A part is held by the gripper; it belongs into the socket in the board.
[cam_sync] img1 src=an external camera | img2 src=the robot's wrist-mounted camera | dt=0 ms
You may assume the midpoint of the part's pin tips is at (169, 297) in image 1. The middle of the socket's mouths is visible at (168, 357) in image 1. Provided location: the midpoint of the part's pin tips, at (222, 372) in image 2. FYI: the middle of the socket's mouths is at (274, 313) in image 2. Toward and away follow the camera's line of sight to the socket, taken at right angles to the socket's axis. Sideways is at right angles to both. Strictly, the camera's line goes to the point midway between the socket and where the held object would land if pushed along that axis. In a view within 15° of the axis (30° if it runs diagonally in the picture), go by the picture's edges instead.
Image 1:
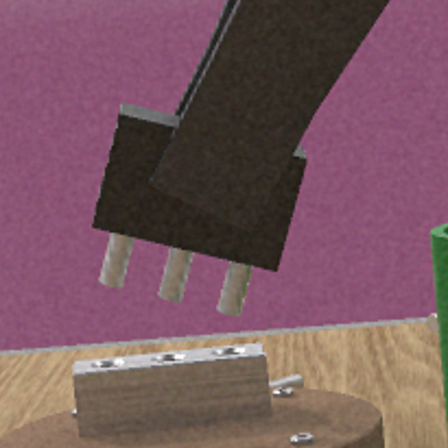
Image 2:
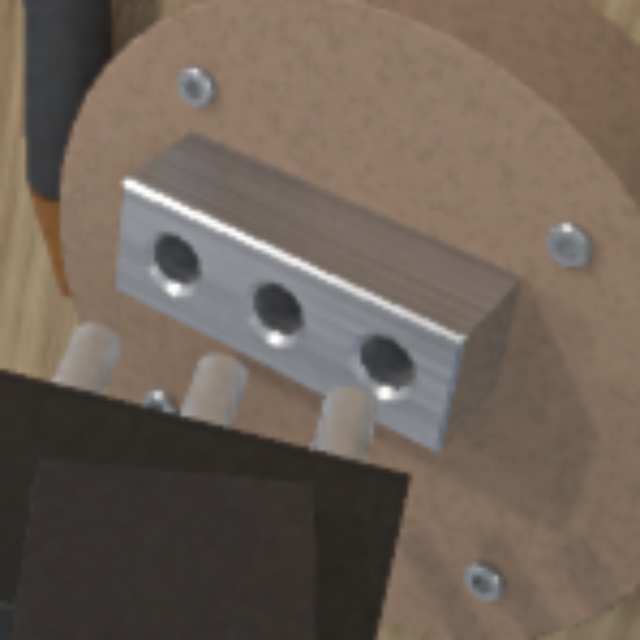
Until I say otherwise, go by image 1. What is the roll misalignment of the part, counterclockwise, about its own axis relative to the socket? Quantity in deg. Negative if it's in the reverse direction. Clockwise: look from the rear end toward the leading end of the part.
-1.1
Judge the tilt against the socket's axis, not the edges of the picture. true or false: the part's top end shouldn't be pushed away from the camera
false
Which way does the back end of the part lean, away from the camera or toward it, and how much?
Toward the camera, 7.1 degrees.
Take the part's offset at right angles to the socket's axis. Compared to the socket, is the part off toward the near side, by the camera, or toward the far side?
Toward the far side, 1.0 mm.
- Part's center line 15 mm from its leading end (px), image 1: (188, 226)
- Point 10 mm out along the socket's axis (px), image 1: (163, 308)
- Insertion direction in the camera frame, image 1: [0.10, 0.99, 0.11]
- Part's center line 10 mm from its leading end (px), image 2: (194, 452)
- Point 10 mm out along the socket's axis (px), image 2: (218, 364)
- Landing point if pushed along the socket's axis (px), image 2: (288, 312)
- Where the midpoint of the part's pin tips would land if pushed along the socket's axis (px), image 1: (175, 356)
